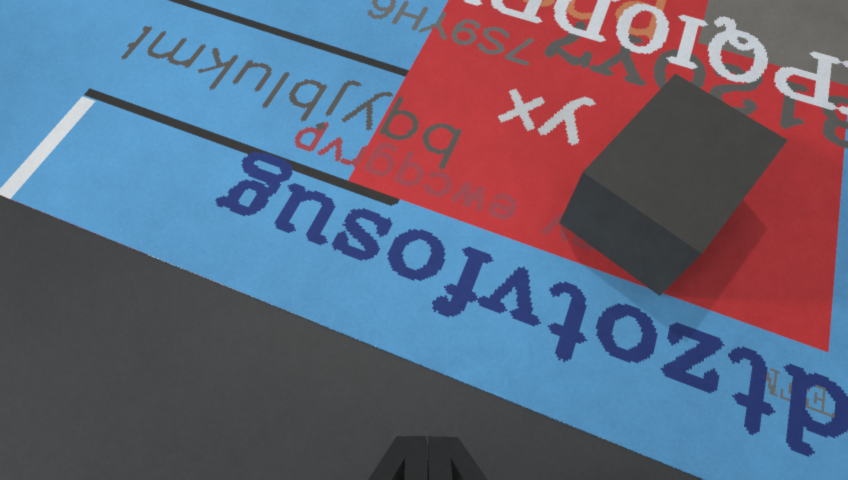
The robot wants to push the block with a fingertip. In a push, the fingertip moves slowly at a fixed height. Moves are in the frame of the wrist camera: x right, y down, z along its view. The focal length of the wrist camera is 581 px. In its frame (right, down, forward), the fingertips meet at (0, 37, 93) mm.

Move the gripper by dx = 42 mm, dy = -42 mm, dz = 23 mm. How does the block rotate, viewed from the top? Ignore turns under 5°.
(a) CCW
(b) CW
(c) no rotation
c
